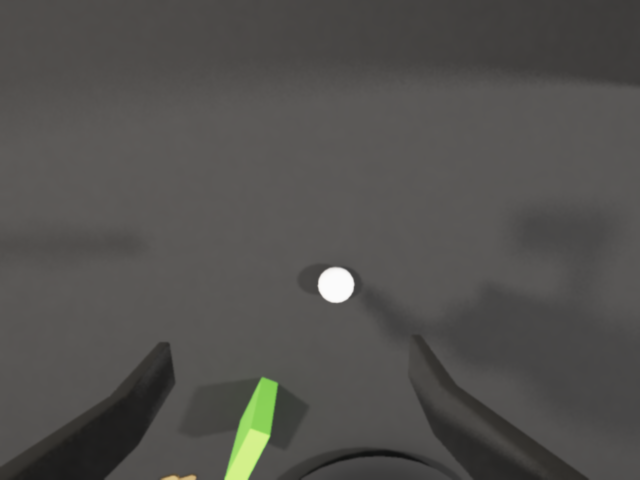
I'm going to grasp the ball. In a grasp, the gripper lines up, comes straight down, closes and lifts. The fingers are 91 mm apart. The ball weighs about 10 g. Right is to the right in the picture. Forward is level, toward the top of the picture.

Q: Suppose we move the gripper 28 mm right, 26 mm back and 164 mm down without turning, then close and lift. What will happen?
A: It slips out of the fingers as they lift.

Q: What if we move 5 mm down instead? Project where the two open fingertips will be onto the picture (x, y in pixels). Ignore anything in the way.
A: (178, 355) and (405, 348)

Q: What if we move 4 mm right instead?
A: (182, 364) and (418, 357)

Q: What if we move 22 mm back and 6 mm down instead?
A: (184, 402) and (401, 395)

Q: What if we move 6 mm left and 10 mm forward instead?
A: (154, 339) and (396, 332)

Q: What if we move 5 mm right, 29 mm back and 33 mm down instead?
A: (216, 375) and (397, 369)

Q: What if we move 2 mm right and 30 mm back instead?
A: (184, 427) and (408, 420)
